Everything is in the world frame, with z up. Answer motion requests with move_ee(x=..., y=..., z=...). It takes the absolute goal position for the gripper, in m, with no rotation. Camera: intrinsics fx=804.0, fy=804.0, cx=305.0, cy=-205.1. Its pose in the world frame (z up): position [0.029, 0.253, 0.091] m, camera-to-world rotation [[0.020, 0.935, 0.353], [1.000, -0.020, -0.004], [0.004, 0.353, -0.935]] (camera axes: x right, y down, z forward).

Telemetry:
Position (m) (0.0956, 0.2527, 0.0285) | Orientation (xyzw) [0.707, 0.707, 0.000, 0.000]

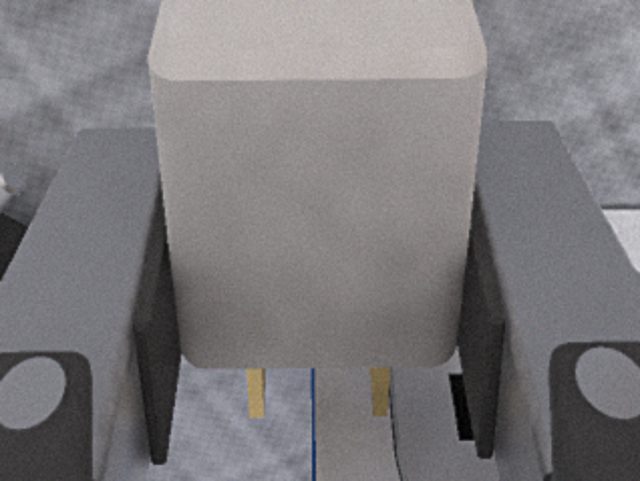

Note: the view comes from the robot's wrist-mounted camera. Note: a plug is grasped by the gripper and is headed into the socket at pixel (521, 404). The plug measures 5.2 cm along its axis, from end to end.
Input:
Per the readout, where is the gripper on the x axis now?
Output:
0.0956

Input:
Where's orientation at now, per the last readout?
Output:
[0.707, 0.707, 0.000, 0.000]

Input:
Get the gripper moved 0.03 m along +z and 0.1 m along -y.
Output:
move_ee(x=0.0956, y=0.1527, z=0.0585)
